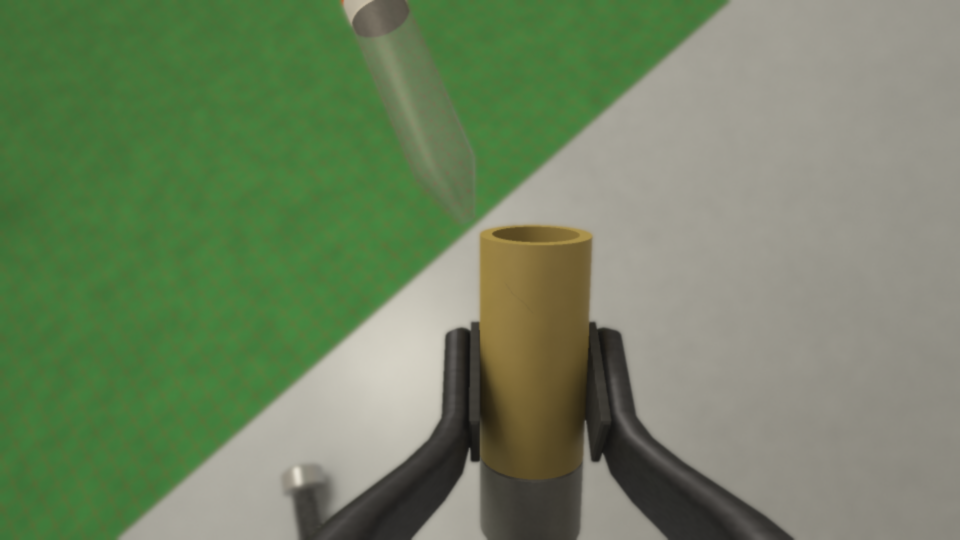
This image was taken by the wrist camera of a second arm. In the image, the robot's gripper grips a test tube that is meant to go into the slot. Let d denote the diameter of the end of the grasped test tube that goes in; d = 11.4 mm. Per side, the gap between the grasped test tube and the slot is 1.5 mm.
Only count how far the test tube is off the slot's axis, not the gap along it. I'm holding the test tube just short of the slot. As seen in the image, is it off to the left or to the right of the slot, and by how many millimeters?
To the left, 11.7 mm
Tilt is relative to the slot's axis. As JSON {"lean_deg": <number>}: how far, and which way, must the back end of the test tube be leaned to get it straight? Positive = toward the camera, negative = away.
{"lean_deg": 24.2}
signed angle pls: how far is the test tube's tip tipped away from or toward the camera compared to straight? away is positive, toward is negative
-24.2°
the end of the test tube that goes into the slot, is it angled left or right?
right
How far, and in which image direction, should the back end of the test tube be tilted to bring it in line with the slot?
23.3° to the right
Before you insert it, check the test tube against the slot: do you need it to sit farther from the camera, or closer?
Closer
